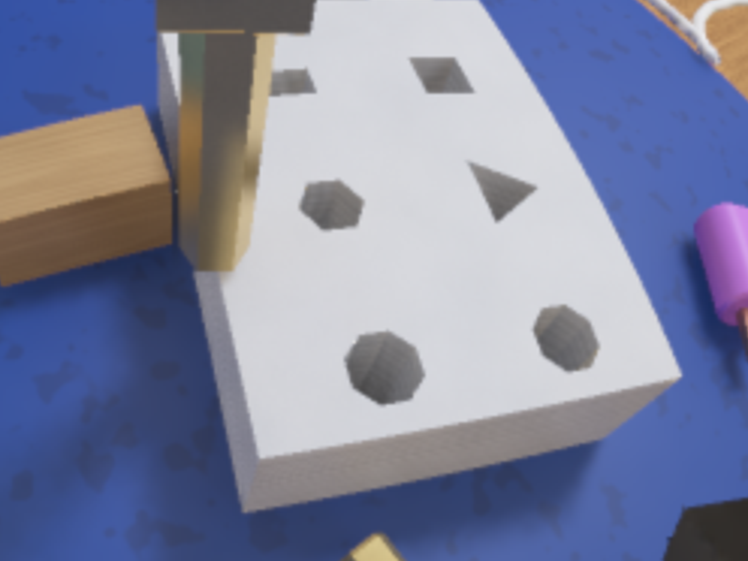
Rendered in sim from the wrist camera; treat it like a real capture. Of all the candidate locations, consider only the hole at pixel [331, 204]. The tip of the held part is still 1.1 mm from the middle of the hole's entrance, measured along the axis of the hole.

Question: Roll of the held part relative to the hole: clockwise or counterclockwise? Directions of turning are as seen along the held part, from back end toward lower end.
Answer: clockwise
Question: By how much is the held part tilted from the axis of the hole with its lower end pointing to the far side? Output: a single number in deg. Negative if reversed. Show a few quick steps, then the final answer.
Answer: Lower end at (214, 249)
50 mm back along its center line: (226, 61)
If it were straight, that would be at (226, 61)
The difference has a component of 0.0 px to the near side
At about 4.23 px/mm, that's 0.0 / 4.23 = 0.0 mm
Its back end leans asin(0.0 / 50) = 0° that way
=> 0
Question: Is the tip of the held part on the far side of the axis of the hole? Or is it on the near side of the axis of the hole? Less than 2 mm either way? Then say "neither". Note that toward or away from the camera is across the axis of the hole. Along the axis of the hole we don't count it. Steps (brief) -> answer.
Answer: Lower end at (214, 249), hole at (331, 204)
Gap along the axis ≈ 1.1 mm
Pushed straight in, it lands at (214, 252)
Its miss has a component of 68.4 px to the near side
Scale that way ≈ 3.73 px/mm
Offset = 68.4 / 3.73 = 18.3 mm
=> near side
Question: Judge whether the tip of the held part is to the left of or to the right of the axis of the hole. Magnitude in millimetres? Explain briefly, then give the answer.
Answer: Lower end at (214, 249), hole at (331, 204)
Gap along the axis ≈ 1.1 mm
Pushed straight in, it lands at (214, 252)
Its miss has a component of 107.8 px left
Scale that way ≈ 4.73 px/mm
Offset = 107.8 / 4.73 = 22.8 mm
=> left, 22.8 mm
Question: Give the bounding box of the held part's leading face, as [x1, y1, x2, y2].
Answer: [186, 229, 241, 270]
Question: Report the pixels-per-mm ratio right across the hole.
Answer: 4.6
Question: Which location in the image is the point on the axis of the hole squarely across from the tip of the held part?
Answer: (332, 201)
